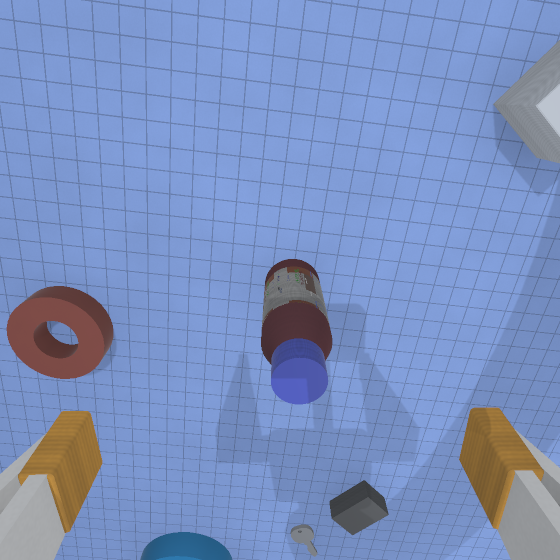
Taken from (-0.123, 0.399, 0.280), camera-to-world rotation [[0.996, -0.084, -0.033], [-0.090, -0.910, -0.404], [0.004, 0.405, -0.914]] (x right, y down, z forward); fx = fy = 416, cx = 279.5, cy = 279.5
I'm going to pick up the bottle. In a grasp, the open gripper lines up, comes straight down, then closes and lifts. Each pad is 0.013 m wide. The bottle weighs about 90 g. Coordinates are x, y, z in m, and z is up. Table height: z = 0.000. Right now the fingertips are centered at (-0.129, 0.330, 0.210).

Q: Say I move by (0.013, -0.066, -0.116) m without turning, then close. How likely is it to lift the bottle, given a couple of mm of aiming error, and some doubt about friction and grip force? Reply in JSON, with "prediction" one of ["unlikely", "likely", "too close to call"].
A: {"prediction": "likely"}

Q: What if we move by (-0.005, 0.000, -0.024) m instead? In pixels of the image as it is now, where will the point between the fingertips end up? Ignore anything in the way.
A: (263, 372)

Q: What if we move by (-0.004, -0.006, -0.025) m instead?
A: (269, 386)
